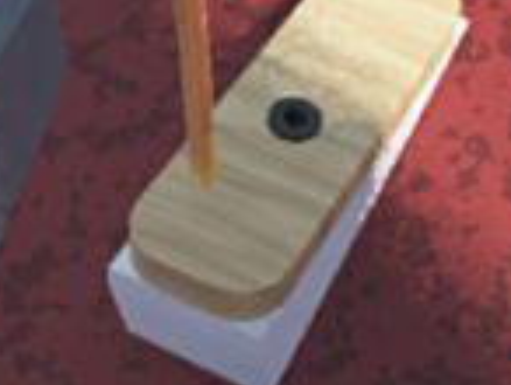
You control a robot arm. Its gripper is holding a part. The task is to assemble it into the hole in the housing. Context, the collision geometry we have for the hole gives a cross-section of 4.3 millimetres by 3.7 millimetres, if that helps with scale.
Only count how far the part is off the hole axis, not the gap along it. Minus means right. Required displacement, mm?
-13.0 mm

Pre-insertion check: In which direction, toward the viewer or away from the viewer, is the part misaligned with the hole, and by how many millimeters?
Toward the viewer, 19.0 mm

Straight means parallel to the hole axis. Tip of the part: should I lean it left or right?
Left.

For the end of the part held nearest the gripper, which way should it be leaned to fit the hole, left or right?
right

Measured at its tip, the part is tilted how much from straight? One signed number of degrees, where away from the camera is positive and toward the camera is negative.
-6°

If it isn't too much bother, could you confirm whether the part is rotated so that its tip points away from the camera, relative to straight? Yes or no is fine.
No
